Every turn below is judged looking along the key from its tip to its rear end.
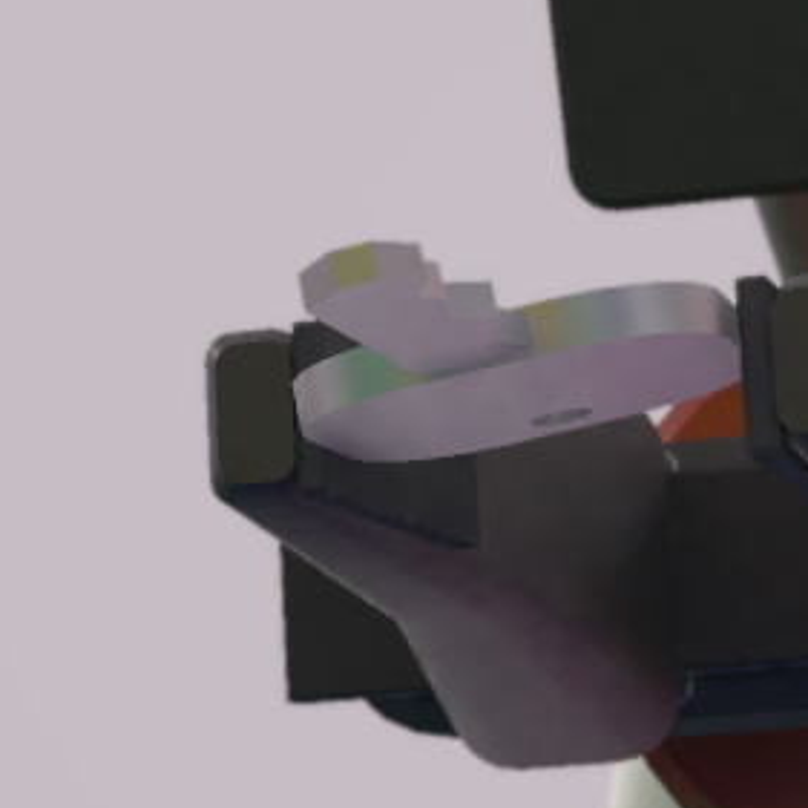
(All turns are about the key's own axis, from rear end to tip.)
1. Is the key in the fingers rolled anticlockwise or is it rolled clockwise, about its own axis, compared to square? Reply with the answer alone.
anticlockwise
